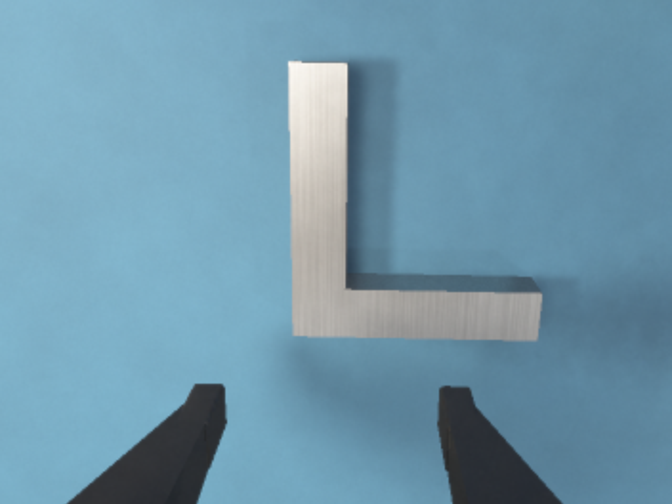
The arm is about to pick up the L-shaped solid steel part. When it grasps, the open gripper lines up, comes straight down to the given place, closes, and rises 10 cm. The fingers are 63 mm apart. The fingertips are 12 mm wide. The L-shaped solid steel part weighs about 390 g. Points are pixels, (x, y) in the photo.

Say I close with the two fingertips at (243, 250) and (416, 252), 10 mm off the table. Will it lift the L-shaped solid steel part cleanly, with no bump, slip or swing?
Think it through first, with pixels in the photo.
Way in: clear.
The fingers overlap it by 5 mm from their tips.
Width at the pads: 19 mm
Once gripped, the pads press on it head-on.
Weight: about 390 g
Center of mass: (371, 247), 19 mm horizontally from the middle of where it's gripped
The pads can hold that.
Answer: Yes.
